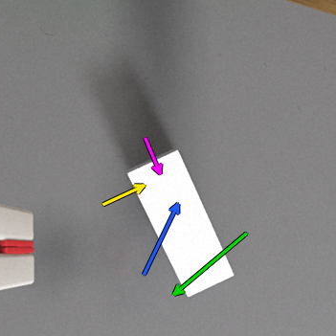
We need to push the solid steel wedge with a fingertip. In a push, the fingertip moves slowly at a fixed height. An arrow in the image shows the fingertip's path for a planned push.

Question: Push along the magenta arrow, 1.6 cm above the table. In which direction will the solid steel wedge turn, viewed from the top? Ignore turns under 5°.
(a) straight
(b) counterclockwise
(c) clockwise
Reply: a

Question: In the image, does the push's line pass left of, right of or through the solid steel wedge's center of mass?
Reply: Through it

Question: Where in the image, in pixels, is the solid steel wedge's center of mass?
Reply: (174, 208)

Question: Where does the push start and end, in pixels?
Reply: From (145, 138) to (159, 173)
